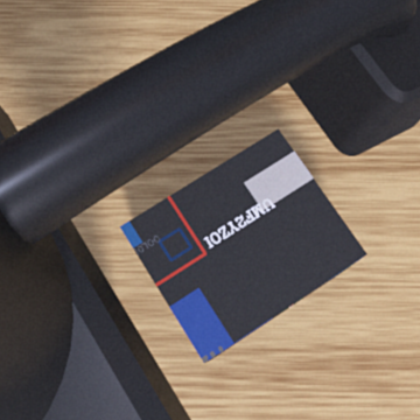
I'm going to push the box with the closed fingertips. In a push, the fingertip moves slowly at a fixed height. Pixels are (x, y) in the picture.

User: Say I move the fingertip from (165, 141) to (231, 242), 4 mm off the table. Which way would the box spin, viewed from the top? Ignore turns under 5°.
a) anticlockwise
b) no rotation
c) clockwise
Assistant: b
